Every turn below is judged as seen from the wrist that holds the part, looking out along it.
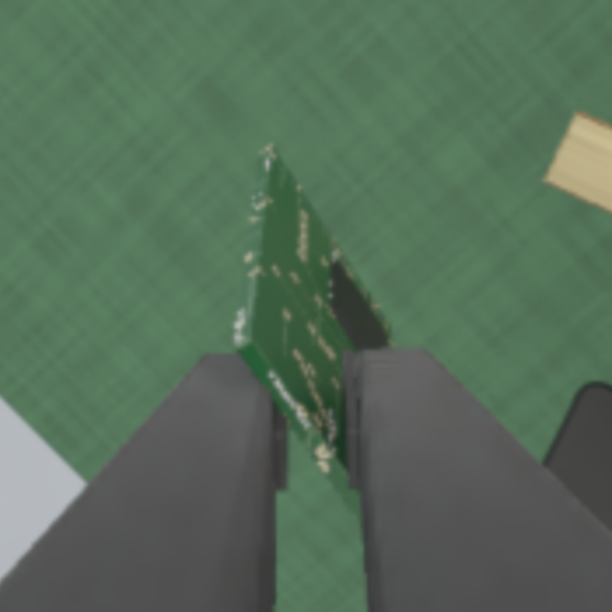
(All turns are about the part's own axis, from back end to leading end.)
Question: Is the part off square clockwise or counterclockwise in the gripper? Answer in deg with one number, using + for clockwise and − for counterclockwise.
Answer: -31
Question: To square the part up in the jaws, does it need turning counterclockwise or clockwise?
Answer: Clockwise
